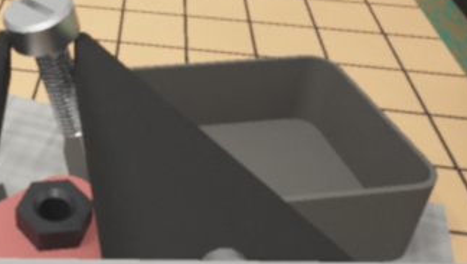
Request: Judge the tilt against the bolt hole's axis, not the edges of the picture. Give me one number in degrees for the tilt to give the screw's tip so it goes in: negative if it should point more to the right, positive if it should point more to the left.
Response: +15°
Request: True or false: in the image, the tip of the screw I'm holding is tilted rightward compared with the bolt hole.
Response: True
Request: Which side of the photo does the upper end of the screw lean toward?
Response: The left.
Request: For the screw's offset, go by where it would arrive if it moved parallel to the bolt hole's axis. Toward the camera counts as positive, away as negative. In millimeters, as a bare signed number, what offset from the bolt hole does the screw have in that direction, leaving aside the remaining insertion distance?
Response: 4.4
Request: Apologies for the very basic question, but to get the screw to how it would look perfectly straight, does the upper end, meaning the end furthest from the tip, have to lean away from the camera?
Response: Yes
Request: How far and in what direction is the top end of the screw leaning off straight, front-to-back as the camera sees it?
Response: 4° toward the camera
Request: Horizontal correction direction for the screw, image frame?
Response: left
